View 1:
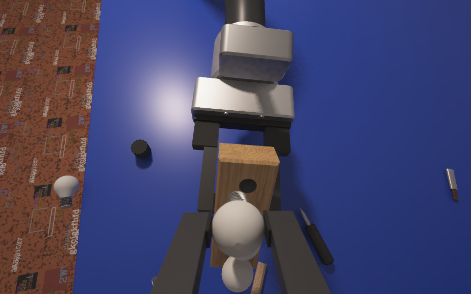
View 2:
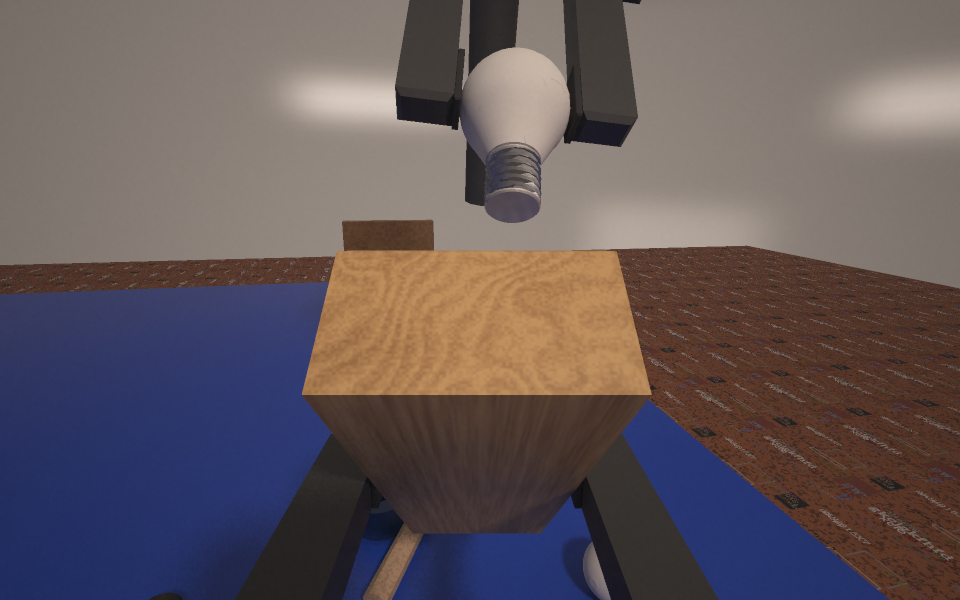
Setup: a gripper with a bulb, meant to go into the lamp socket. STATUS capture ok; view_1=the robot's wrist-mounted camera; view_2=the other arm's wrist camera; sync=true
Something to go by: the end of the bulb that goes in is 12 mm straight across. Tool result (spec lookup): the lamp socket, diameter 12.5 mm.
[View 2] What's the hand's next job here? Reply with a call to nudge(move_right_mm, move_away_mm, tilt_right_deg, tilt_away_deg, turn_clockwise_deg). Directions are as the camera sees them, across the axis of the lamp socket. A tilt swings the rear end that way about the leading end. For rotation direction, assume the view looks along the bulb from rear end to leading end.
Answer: nudge(-9.1, 5.8, -3, 11, 0)
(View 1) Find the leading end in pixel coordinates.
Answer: (237, 199)
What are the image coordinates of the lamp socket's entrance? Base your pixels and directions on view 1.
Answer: (247, 186)
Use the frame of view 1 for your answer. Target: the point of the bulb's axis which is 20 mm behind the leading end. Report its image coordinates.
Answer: (238, 219)
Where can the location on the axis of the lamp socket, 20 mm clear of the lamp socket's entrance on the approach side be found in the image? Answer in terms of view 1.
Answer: (250, 205)
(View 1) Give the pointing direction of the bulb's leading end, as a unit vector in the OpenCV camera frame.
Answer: [0.01, -0.26, 0.96]
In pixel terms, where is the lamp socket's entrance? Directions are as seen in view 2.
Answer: (468, 315)
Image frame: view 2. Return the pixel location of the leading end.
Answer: (512, 208)
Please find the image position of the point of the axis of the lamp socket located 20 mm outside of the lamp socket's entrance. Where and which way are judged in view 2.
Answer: (469, 237)
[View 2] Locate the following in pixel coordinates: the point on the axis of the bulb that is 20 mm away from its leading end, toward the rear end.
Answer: (513, 133)
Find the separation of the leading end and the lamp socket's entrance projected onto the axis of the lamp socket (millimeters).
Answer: 22.3
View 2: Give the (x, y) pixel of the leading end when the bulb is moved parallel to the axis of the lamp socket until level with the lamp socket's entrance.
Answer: (518, 296)
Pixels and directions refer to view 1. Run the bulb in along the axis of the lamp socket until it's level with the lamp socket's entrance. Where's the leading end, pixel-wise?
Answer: (236, 177)
